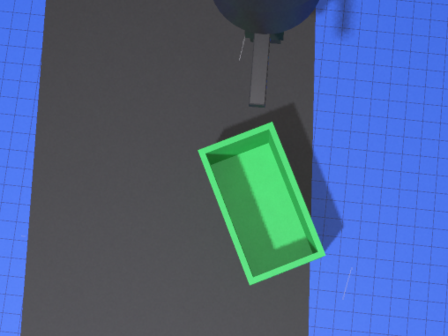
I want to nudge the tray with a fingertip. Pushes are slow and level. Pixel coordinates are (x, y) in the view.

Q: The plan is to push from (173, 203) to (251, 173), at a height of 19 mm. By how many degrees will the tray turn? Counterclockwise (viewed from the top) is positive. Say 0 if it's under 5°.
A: -33
